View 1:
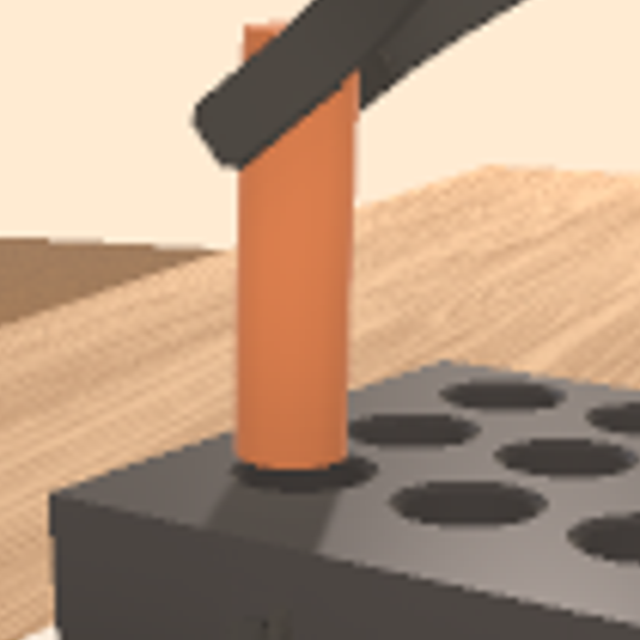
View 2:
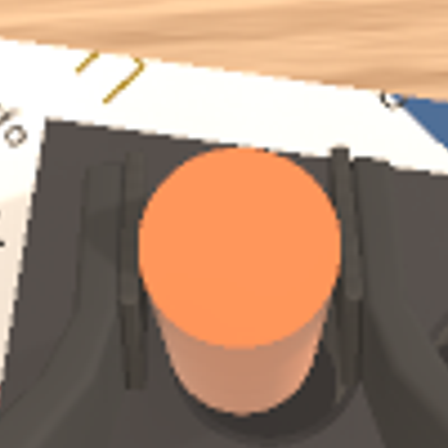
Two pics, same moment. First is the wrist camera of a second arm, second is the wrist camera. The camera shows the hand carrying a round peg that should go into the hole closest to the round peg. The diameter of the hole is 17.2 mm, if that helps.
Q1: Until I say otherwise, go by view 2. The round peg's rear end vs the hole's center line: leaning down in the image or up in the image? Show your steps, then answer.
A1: Tip at (242, 341)
50 mm back along its center line: (239, 252)
If it were straight, that would be at (262, 220)
The difference has a component of 31.9 px down in the image
At about 13.75 px/mm, that's 31.9 / 13.75 = 2.3 mm
Its rear end leans asin(2.3 / 50) = 3° that way, so its tip points up in the image
Answer: Down

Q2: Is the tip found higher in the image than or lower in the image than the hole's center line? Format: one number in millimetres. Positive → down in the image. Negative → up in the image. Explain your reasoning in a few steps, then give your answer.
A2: Tip at (242, 341), hole at (267, 350)
Gap along the axis ≈ 3.2 mm
Pushed straight in, it lands at (241, 346)
Its miss has a component of 3.8 px up in the image
Scale that way ≈ 10.01 px/mm
Offset = 3.8 / 10.01 = 0.4 mm
Answer: -0.4
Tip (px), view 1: (290, 450)
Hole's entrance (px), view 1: (304, 470)
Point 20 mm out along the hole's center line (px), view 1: (303, 314)
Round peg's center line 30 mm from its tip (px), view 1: (295, 213)
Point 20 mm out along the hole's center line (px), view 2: (276, 313)
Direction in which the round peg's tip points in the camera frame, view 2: [-0.02, 0.28, 0.96]
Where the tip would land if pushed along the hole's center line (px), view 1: (291, 475)

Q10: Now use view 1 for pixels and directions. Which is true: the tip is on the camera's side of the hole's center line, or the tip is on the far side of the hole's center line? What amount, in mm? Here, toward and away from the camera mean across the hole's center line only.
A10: Camera's side, 2.1 mm

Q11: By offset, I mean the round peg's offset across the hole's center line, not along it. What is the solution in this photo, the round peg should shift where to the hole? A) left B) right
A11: B
